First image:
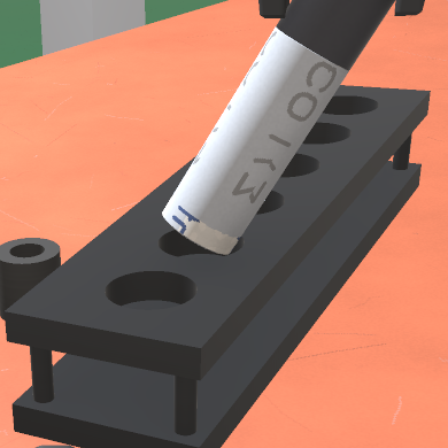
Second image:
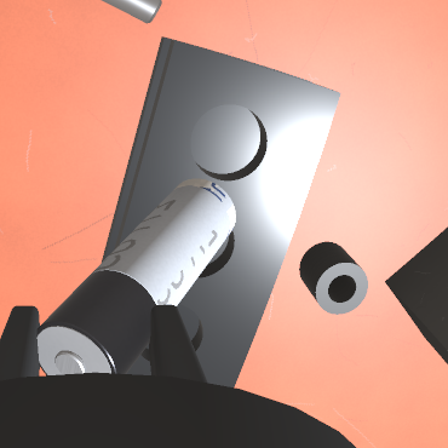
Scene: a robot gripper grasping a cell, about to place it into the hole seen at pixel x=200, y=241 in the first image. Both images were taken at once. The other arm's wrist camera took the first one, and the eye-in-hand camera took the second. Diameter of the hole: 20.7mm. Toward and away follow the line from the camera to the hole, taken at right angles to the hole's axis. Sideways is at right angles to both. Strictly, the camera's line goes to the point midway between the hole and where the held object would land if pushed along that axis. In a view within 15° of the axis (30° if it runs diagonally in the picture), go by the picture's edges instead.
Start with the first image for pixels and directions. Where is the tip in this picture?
(195, 233)

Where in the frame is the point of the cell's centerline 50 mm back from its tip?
(322, 32)

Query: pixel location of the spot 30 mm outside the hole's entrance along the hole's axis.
(203, 119)

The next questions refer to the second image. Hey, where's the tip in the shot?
(202, 210)

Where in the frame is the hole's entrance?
(197, 243)

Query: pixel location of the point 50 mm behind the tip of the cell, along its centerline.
(110, 318)

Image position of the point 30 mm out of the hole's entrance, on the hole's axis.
(216, 289)

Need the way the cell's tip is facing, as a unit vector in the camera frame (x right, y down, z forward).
[0.49, -0.54, 0.69]

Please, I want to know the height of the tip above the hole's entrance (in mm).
7.0 mm

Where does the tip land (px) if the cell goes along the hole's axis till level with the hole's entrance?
(198, 202)

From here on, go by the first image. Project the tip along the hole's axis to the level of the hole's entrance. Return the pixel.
(195, 261)

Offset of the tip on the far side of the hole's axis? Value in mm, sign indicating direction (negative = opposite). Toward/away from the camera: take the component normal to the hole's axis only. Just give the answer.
-11.8

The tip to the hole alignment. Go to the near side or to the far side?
Far side

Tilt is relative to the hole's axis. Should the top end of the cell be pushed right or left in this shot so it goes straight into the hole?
Left.

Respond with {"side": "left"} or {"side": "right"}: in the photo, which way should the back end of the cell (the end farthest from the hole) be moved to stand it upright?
{"side": "left"}

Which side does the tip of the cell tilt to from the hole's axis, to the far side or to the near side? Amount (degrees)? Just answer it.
Near side, 8 deg
